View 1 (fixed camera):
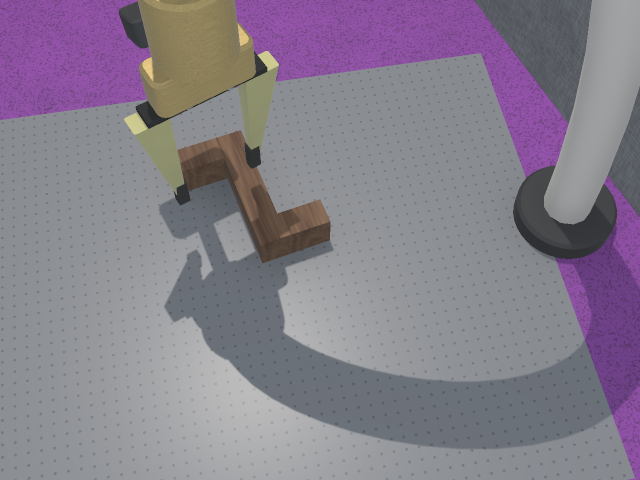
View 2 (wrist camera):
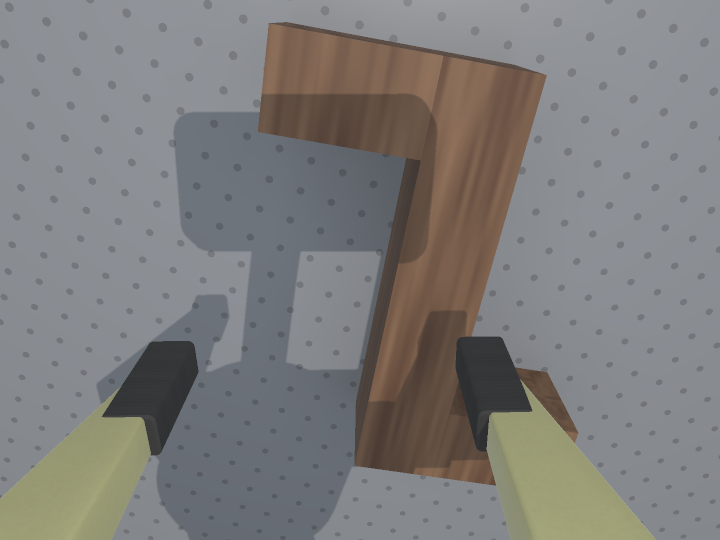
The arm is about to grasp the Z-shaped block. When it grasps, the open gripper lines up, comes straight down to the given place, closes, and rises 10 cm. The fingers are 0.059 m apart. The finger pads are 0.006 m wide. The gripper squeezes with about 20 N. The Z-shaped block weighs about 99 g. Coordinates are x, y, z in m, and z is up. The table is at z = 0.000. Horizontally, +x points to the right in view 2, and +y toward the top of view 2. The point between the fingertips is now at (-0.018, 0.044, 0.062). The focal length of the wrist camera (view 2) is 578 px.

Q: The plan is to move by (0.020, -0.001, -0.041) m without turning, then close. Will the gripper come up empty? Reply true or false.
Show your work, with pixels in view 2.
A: Open fingertips: (303, 285) and (504, 282)
Their height above the table: 0.021 m
Way in: clear.
The fingers overlap it by 0.012 m from their tips.
Width at the pads: 0.025 m
Once gripped, the pads press on it about 10° from head-on.
Weight: about 99 g
Center of mass: (430, 274), 0.001 m horizontally from the middle of where it's gripped
The pads can hold that.
Answer: false
